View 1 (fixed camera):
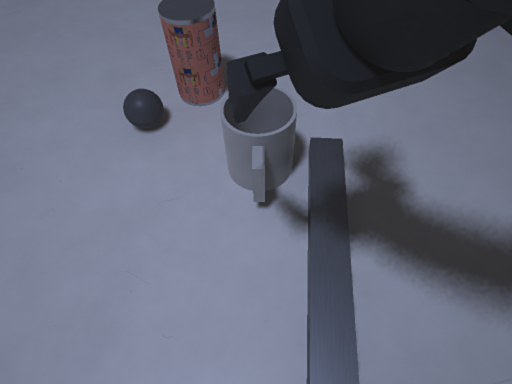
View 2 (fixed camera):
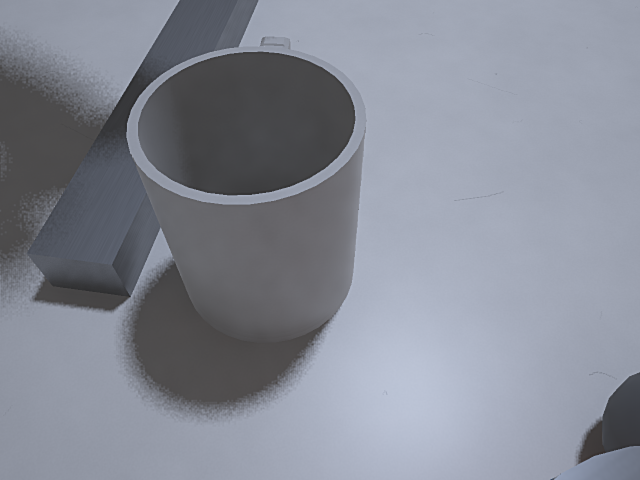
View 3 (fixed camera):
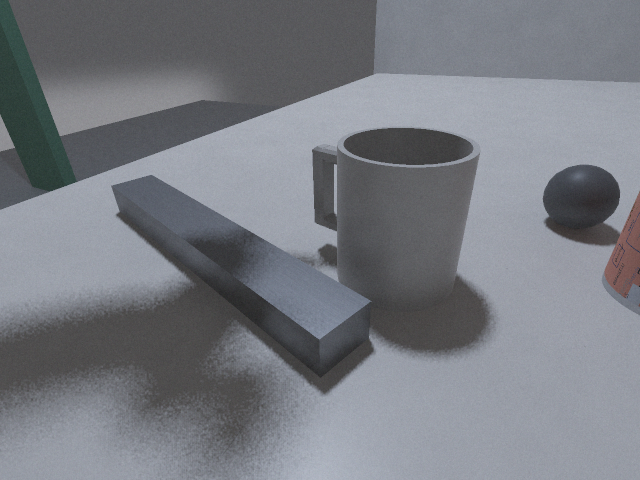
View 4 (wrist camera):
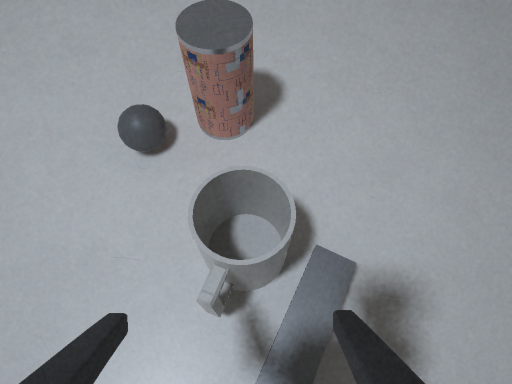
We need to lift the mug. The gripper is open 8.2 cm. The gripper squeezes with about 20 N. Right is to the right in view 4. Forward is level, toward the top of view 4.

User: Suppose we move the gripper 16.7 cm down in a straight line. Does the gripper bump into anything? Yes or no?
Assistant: Yes
